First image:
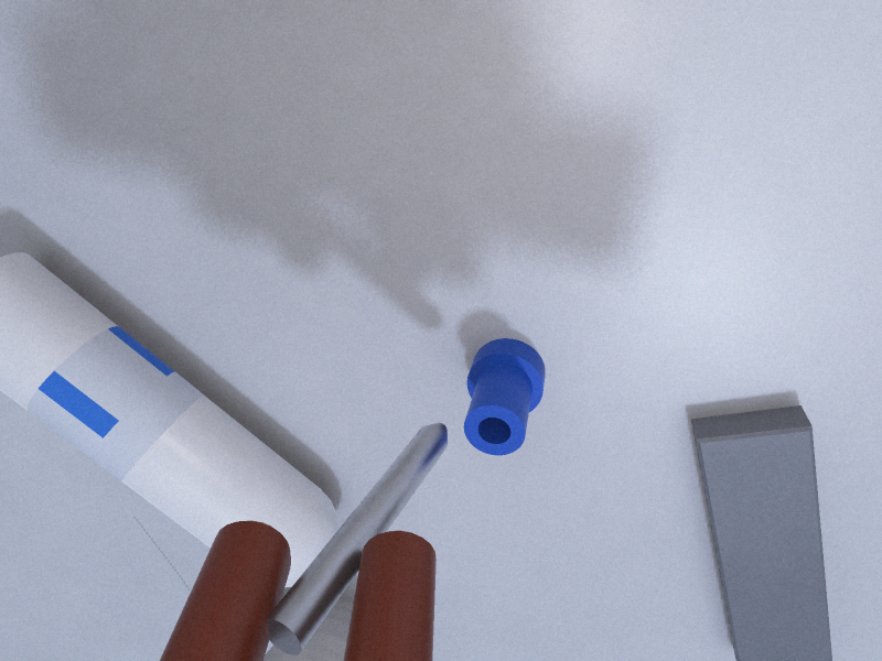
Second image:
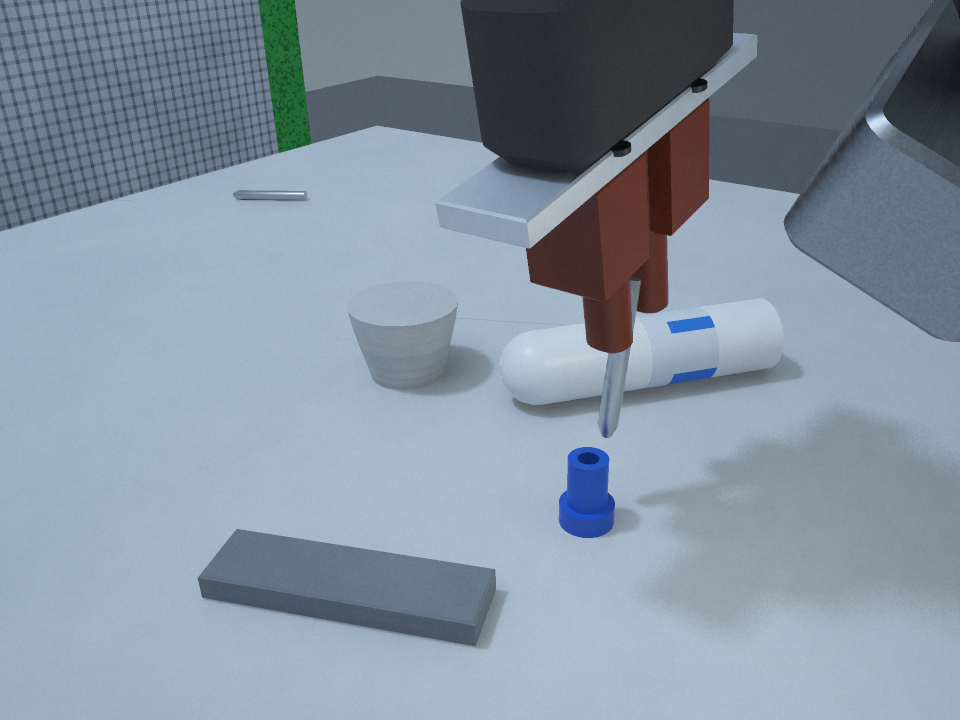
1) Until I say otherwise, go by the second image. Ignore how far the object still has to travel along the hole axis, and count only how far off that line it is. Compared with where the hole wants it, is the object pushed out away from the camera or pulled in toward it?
Pushed out

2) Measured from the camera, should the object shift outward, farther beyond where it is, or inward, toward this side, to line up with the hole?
Inward

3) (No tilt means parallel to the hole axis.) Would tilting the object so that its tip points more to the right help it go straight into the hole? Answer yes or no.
yes

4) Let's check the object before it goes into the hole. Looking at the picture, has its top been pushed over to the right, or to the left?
Right

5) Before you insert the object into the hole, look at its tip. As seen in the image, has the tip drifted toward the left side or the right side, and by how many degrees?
The left side, 6 degrees

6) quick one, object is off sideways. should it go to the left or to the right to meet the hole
to the left

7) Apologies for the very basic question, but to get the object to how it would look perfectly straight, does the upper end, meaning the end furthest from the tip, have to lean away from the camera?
No

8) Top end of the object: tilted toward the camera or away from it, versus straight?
Away
